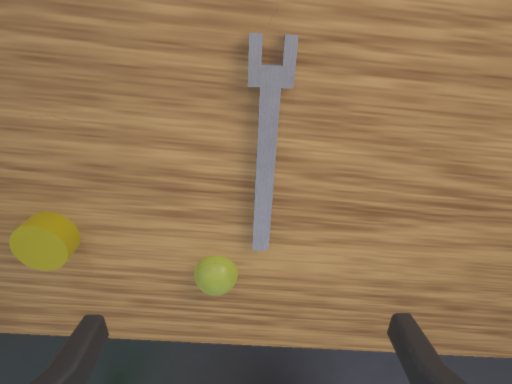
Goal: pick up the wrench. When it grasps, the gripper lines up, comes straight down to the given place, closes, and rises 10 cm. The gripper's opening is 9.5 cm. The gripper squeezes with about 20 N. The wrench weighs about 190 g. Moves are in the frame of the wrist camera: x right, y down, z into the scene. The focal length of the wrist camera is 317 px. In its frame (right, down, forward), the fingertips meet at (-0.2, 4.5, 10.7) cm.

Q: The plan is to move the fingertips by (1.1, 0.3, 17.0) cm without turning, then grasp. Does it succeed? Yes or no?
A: No

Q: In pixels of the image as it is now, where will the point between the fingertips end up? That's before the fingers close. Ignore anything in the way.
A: (266, 246)

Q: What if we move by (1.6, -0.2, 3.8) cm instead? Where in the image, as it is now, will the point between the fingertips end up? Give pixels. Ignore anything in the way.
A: (286, 285)

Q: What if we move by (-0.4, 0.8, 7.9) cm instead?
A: (245, 281)

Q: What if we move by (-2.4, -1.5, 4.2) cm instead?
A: (199, 255)

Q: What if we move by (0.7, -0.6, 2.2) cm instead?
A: (266, 288)
